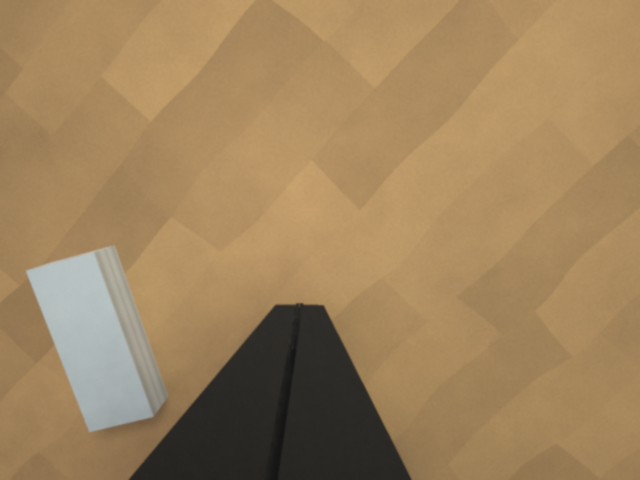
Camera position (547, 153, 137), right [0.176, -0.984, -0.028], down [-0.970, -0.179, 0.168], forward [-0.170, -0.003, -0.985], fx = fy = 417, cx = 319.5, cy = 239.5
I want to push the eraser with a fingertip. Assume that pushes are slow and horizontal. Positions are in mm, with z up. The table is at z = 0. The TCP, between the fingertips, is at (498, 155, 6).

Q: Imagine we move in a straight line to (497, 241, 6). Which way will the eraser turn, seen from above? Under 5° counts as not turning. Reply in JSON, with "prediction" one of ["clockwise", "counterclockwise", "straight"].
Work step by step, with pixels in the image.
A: The push goes from (300, 316) to (42, 271).
In the image, it goes mostly left.
The center of mass is at (101, 338).
The push's line passes above the center of mass.
Pushing left, above the center of mass, turns it counterclockwise.
Answer: {"prediction": "counterclockwise"}

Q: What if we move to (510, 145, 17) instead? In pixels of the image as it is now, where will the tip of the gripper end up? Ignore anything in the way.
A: (338, 296)

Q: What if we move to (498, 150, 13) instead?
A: (312, 325)

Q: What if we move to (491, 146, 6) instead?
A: (323, 340)
